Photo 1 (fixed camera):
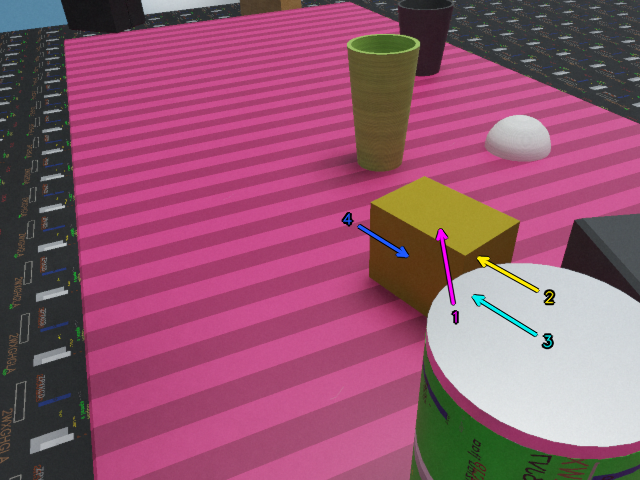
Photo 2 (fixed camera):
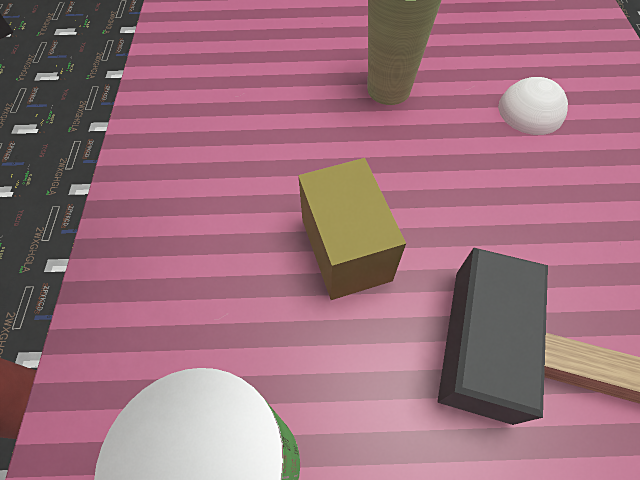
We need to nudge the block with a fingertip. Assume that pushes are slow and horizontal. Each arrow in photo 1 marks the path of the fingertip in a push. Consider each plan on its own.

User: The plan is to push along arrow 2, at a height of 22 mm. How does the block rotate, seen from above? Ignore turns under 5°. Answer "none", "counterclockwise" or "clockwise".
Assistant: counterclockwise

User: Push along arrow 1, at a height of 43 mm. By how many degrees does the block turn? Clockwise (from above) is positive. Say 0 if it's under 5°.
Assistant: -29
